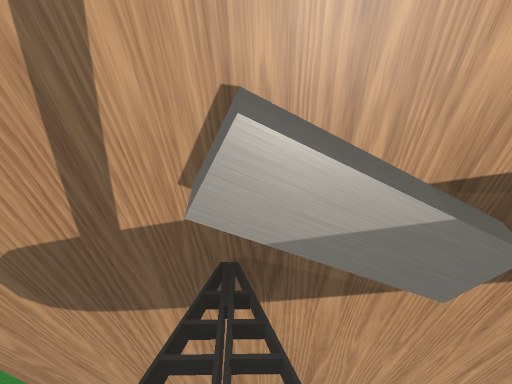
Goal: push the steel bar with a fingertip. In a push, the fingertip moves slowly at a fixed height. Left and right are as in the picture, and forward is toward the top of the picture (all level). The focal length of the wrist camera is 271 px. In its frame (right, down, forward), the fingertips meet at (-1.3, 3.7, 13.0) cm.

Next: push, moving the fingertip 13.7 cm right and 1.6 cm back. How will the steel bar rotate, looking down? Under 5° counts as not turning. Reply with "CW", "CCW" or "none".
none
